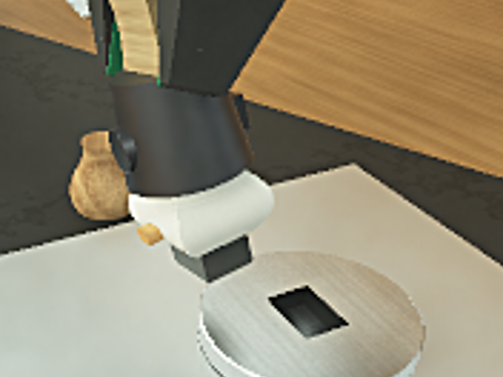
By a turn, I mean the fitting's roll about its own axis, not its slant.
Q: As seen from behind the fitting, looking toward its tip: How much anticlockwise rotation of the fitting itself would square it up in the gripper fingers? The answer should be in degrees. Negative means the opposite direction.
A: 0
